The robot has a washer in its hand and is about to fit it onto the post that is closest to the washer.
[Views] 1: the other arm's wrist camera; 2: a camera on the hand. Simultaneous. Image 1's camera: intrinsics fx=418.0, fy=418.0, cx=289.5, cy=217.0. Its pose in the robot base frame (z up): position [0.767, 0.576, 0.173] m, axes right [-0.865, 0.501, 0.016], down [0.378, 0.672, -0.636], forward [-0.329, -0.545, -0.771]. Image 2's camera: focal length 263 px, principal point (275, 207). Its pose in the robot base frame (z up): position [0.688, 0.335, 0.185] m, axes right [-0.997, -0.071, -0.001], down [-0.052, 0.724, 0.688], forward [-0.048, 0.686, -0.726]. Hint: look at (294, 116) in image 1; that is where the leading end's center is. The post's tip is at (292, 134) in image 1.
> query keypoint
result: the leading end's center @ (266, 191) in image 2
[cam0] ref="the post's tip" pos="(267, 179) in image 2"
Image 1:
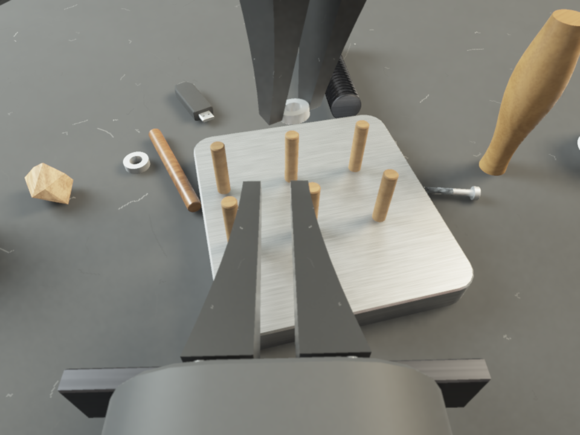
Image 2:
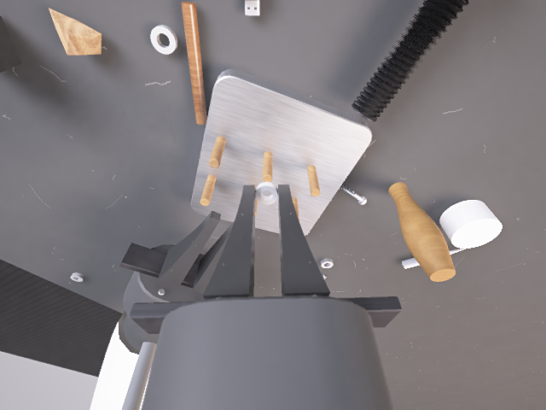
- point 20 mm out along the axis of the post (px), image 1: (293, 98)
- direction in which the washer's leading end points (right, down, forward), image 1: [0.09, 0.69, 0.71]
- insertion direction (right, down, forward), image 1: [-0.02, 0.64, 0.77]
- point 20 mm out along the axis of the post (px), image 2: (266, 199)
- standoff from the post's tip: 11.1 mm
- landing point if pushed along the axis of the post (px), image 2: (267, 180)
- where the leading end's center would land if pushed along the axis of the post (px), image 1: (293, 135)

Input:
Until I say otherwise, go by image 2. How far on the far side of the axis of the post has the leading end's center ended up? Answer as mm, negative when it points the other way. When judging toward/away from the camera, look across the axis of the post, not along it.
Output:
1.1

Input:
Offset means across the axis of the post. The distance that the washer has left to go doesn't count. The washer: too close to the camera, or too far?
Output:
Too far

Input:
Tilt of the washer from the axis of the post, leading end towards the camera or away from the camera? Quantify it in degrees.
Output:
away, 7.3°

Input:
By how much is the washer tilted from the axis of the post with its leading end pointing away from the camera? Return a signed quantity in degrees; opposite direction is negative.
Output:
7.3

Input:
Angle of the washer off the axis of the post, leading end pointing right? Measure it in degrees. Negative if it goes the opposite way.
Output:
2.9
